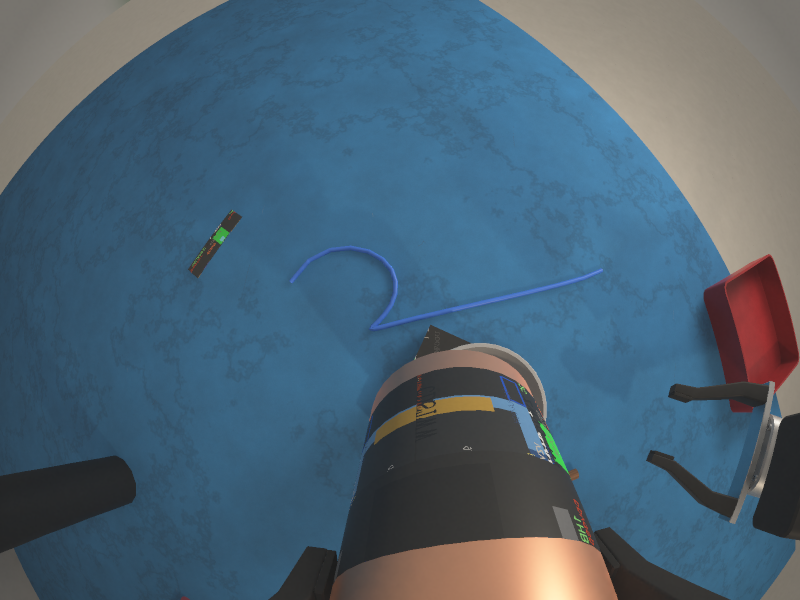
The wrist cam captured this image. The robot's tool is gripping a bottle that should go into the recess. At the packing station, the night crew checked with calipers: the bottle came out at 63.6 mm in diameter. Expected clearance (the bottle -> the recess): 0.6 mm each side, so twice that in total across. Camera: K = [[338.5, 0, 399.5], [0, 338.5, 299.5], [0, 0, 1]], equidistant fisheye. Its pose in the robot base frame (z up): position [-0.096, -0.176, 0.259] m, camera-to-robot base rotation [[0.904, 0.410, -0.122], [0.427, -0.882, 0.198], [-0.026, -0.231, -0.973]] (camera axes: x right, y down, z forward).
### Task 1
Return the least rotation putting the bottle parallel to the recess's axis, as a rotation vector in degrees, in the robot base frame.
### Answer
[-30, -11, 0]
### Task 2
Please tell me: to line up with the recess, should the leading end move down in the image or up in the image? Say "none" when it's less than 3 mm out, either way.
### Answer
none
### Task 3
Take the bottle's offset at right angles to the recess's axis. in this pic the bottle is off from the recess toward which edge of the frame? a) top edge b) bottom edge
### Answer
a
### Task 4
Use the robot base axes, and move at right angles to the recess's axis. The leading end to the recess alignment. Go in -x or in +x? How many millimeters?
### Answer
+x, 15.5 mm
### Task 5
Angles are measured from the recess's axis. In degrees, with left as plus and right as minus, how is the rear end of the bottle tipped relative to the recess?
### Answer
+2°
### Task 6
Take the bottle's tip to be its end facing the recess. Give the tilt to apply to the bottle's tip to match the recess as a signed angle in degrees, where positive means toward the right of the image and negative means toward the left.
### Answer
-2°
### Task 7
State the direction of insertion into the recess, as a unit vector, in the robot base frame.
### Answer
[0.00, 0.00, -1.00]
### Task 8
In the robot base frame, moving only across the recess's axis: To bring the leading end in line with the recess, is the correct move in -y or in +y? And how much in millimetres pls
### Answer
+y, 5.7 mm
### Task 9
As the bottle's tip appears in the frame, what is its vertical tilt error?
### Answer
Tip tilted up
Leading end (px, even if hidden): (453, 419)
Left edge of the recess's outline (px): (411, 416)
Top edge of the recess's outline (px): (479, 347)
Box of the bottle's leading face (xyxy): [377, 352, 526, 470]
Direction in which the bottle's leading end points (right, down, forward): [0.06, -0.31, 0.95]
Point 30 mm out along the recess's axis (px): (496, 421)
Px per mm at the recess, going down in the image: 2.1
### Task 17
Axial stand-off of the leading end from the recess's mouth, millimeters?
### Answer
Unclear from nearly end-on: roughly 12 to 29 mm. A look from the side would help.
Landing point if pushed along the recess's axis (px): (445, 412)
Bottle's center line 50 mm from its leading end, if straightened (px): (478, 441)
